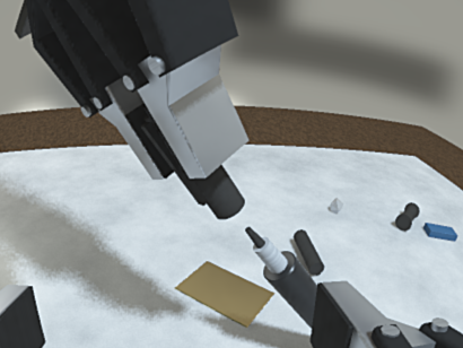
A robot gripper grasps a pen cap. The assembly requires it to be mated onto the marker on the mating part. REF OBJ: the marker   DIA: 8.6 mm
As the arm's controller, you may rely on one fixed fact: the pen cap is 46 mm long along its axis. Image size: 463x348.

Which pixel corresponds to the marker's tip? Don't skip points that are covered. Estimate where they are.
[247, 229]
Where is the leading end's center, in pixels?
[230, 208]
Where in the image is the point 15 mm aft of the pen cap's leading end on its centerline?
[209, 178]
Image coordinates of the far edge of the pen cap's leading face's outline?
[225, 202]
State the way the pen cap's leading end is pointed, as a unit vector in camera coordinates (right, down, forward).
[0.54, 0.69, 0.49]
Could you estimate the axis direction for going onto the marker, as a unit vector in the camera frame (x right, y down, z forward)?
[0.61, 0.62, 0.49]
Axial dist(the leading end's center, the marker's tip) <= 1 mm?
No
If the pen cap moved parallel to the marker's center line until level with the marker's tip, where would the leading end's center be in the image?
[246, 227]
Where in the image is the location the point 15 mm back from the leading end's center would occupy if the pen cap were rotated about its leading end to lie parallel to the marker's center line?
[206, 180]
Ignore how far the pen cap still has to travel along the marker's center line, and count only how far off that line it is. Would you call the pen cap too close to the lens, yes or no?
No
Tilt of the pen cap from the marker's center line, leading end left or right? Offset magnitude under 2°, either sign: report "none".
Left
